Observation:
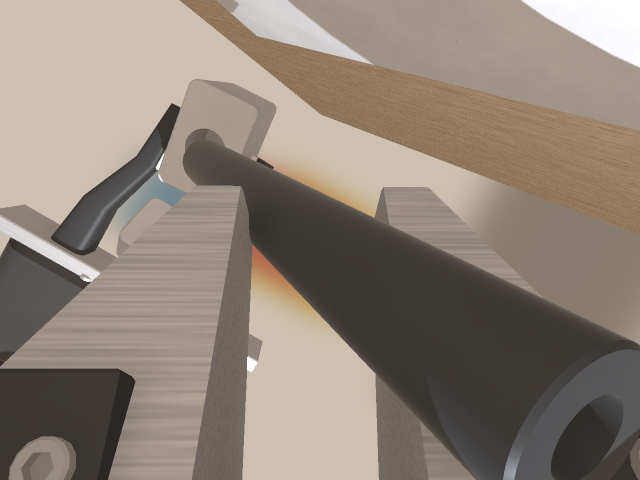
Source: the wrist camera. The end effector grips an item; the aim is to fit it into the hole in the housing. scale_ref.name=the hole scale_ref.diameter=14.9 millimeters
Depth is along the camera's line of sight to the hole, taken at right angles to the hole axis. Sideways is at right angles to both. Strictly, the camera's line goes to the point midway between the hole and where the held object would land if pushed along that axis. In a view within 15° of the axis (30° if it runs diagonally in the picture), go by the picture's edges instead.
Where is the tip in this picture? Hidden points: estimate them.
(205,162)
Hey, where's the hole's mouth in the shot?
(205,149)
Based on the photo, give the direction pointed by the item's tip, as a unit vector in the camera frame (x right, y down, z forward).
[-0.42, -0.30, 0.86]
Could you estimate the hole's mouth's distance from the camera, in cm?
16.6 cm
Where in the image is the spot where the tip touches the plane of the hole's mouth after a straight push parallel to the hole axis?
(221,154)
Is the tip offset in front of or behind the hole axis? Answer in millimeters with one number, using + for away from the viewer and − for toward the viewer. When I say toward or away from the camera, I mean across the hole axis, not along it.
-4.5
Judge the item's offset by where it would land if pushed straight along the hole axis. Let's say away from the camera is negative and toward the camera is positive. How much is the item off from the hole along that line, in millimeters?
+4.5 mm
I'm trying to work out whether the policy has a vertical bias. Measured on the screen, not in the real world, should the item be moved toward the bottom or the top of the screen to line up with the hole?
Top
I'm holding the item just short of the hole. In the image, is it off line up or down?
down
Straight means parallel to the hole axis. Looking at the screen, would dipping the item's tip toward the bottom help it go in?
Yes
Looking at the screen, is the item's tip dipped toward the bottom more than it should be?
No
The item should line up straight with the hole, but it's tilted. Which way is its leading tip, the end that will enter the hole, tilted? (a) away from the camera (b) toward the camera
a
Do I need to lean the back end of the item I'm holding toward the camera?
No.
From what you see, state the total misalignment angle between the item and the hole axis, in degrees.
27
